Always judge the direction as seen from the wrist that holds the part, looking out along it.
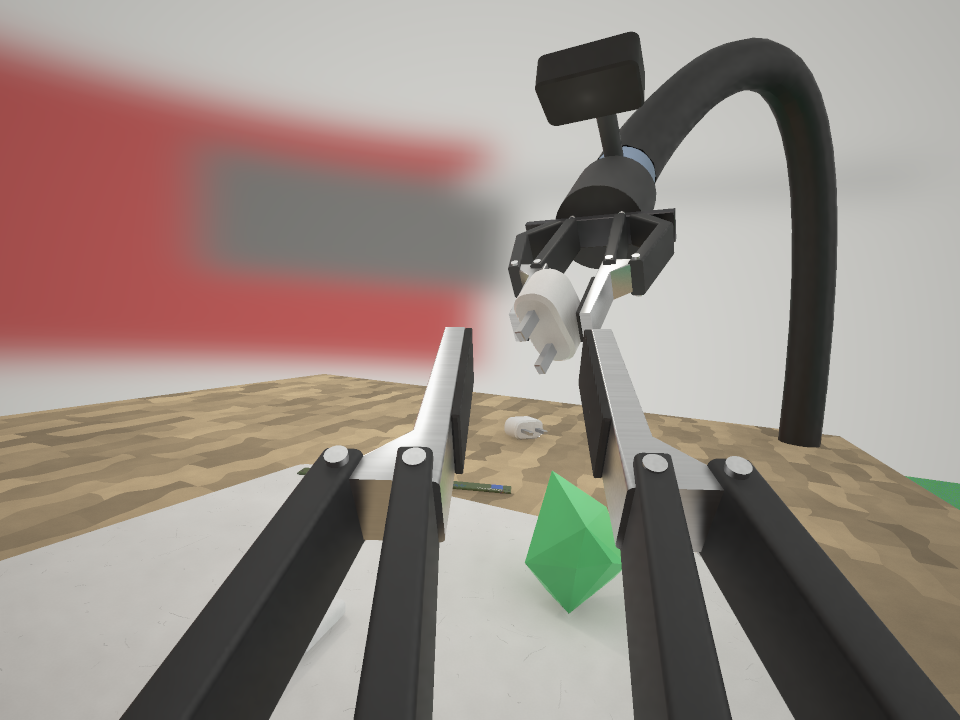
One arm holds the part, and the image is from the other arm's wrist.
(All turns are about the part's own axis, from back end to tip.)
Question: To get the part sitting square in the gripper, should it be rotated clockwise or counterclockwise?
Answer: counterclockwise
